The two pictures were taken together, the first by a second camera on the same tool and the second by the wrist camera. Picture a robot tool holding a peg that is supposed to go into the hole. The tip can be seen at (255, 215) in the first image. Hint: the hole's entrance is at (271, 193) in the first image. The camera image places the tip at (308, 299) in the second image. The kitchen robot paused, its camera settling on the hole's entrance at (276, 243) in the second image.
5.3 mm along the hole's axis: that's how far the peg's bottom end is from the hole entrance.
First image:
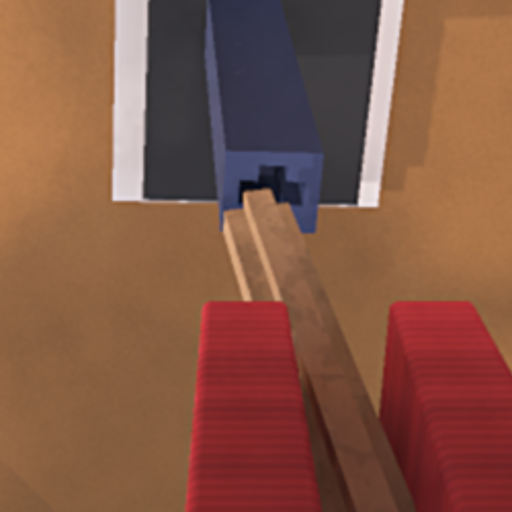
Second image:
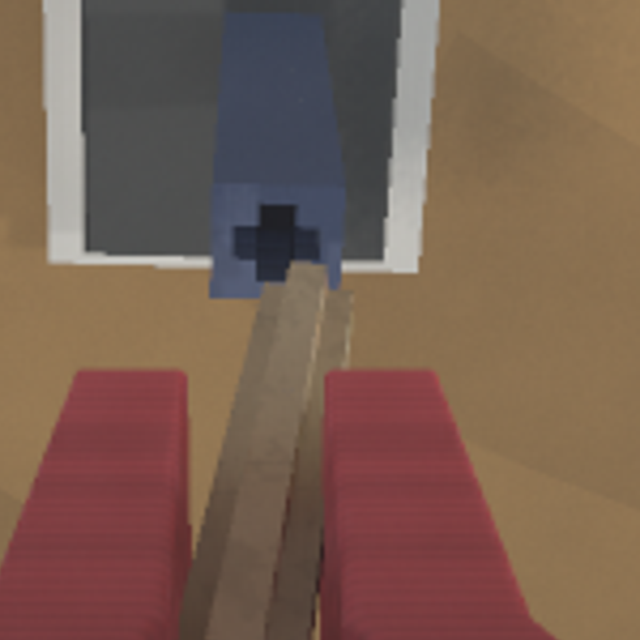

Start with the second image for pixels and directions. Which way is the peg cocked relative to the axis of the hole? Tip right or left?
Right

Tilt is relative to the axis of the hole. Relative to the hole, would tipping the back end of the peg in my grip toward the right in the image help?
Yes

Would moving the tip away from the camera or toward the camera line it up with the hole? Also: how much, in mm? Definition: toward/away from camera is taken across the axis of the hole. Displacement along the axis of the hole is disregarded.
Toward, 1.8 mm

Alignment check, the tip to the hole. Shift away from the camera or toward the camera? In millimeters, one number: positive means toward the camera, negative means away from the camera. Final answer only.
1.8

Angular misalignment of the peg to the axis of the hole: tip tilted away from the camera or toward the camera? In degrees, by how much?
Away, 1°

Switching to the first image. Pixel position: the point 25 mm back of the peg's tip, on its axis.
(338, 448)

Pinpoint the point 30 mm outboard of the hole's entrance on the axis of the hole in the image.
(319, 460)

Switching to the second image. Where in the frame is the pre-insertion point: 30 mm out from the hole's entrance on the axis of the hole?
(285, 537)

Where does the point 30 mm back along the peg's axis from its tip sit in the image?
(246, 628)

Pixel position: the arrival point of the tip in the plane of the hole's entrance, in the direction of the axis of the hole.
(306, 260)

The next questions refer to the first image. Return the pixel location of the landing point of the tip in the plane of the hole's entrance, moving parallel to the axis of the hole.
(250, 180)
